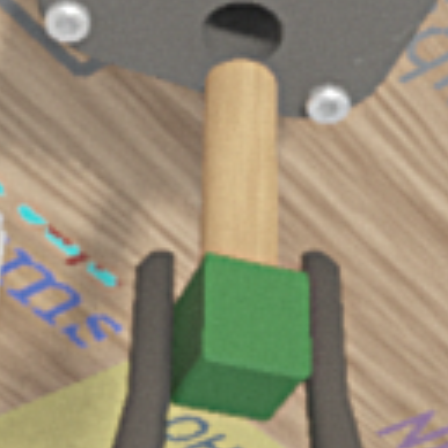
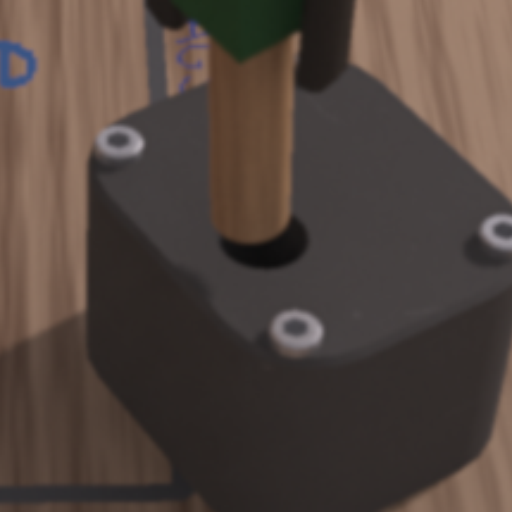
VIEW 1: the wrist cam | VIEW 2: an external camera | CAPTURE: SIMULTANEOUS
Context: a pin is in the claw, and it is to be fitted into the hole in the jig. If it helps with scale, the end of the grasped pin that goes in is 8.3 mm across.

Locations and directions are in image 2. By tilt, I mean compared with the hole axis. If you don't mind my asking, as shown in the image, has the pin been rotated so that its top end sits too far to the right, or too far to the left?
Its top end sits 3° too far to the left.
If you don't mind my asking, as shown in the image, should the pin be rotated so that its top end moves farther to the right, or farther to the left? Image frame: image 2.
Its top end should move 3° farther to the right.
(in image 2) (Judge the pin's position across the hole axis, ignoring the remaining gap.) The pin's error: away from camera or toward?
Toward the camera.
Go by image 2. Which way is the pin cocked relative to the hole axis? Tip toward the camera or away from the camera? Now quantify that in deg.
away, 5 degrees
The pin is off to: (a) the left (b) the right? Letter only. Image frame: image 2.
a
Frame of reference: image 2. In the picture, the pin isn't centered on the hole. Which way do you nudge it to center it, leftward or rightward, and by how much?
Rightward, 1.6 mm
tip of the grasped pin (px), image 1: (240, 84)
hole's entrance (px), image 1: (242, 33)
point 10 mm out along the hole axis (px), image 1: (242, 89)
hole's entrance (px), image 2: (263, 237)
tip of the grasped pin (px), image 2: (249, 213)
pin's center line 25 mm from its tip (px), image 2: (250, 39)
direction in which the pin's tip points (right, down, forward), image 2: [0.07, 0.60, 0.80]
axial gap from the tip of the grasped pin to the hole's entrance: 5.8 mm
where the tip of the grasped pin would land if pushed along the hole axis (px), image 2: (246, 252)
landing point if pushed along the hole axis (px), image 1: (240, 53)
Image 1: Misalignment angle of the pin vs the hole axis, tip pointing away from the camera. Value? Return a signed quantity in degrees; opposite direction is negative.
-6
